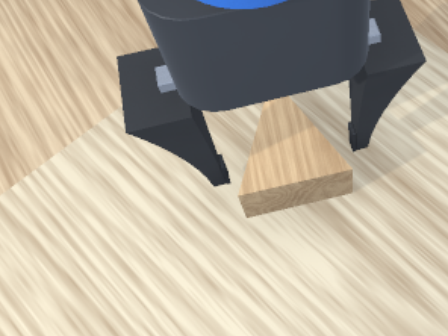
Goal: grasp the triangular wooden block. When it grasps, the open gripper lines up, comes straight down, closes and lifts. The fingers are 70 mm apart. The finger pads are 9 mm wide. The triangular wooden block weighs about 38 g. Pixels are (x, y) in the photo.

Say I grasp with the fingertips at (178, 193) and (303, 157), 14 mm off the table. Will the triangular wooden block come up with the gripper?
No
